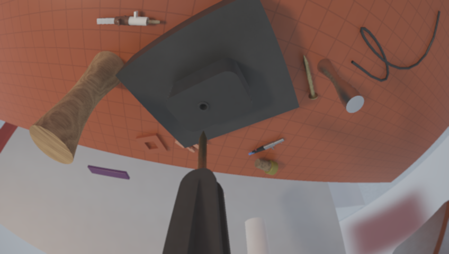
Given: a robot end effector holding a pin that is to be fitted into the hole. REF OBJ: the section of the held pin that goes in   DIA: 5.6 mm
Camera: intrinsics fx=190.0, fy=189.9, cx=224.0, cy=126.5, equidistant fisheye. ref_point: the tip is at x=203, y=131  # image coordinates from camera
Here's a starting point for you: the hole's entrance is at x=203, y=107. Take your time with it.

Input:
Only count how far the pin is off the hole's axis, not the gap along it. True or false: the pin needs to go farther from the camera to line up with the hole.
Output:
False

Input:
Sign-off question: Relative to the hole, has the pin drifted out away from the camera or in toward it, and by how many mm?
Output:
Out away from the camera, 3.4 mm

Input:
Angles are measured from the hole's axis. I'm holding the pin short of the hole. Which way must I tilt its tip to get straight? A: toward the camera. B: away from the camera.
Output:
A

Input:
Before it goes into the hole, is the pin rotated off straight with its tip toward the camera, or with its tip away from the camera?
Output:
It's rotated with its tip away from the camera.

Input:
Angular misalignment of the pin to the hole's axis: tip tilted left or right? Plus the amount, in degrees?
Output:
Left, 2°
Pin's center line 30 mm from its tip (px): x=202, y=164
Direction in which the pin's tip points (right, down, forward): [-0.05, -0.65, 0.76]
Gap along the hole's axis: 22.9 mm
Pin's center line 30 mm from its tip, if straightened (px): x=200, y=166
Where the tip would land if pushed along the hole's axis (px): x=205, y=110
